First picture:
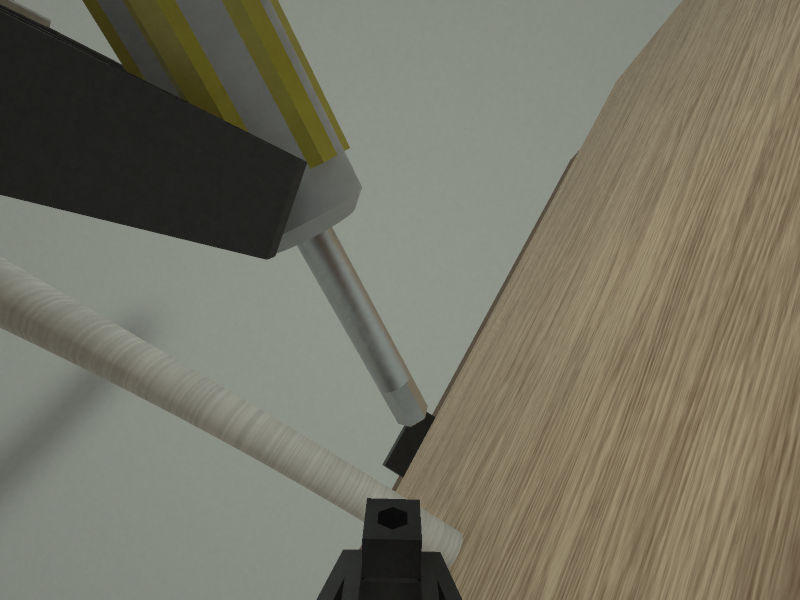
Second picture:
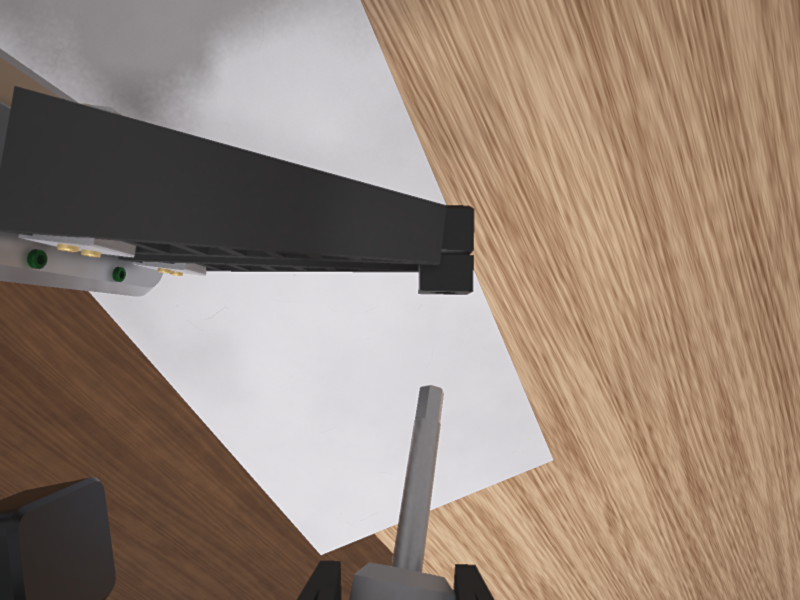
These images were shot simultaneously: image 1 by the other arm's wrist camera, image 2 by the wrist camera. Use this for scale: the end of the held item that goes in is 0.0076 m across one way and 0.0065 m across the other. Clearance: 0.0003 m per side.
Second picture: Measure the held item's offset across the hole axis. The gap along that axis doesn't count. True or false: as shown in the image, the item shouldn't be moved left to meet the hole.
True

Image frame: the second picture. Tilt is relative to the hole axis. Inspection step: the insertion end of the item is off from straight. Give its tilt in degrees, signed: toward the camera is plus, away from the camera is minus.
-28°

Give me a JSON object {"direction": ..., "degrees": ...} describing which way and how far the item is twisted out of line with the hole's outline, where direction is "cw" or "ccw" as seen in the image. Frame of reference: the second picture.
{"direction": "cw", "degrees": 16}

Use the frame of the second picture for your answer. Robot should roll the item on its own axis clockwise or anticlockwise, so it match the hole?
anticlockwise

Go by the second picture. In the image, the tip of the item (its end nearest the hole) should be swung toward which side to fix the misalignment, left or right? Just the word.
left

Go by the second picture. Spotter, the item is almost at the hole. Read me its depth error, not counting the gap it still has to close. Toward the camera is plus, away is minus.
-4 mm

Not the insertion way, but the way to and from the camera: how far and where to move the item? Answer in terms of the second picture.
4 mm closer to the camera
